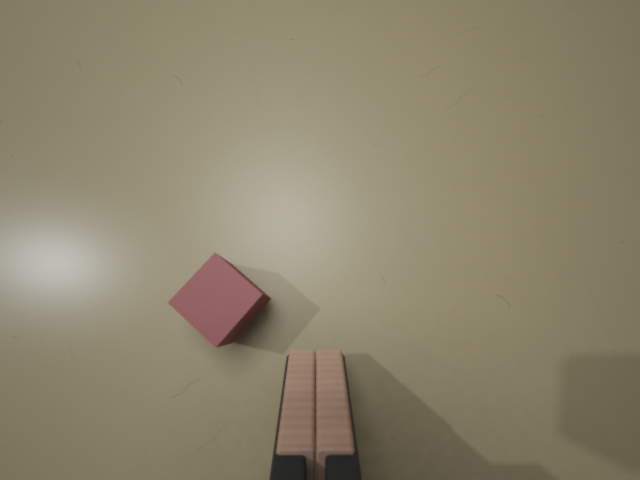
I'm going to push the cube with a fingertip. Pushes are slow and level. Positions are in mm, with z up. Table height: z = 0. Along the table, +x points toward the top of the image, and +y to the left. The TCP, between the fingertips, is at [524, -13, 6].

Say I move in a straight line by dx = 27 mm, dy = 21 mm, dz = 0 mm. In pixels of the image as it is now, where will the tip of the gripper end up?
[257, 298]

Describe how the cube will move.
It slides, and turns counterclockwise by about 40° (seen from above).
